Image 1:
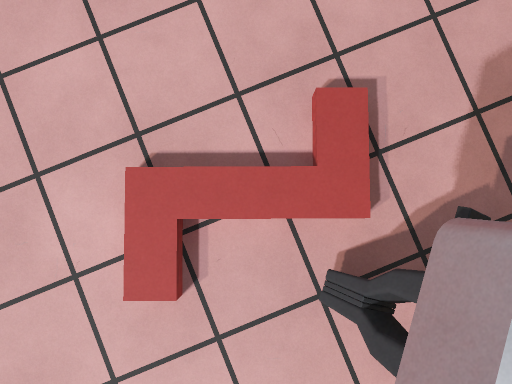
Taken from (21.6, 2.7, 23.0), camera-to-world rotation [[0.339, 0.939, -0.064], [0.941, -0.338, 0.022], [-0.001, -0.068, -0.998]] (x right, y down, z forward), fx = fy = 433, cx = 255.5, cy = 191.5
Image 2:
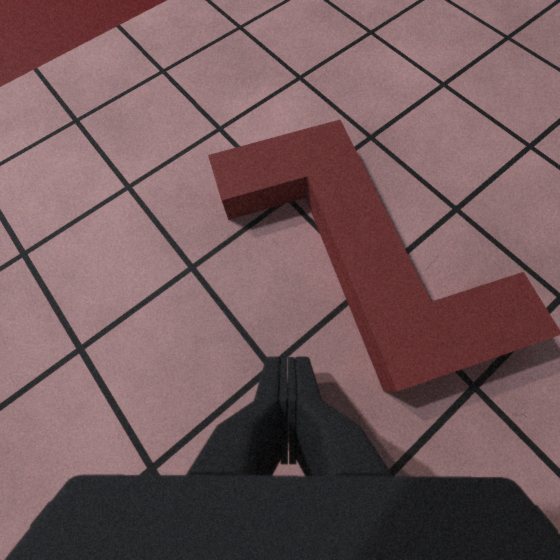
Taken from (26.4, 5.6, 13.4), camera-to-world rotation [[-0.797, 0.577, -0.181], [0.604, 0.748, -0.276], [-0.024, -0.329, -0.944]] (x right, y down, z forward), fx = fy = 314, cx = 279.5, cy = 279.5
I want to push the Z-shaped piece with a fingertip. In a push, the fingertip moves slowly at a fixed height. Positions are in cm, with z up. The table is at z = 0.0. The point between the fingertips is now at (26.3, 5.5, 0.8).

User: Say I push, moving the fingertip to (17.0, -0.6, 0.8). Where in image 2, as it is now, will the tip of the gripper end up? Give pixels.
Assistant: (361, 158)

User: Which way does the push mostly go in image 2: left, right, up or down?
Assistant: up

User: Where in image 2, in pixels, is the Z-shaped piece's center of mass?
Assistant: (360, 243)

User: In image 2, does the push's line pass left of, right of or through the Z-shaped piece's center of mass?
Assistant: Left of it

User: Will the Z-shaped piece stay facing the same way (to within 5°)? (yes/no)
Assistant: no

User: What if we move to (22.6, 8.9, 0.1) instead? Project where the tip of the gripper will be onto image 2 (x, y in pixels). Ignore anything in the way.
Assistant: (415, 396)

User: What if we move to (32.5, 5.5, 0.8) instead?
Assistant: (144, 499)

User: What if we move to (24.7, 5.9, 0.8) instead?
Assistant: (325, 366)

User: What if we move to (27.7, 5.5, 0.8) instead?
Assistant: (258, 408)
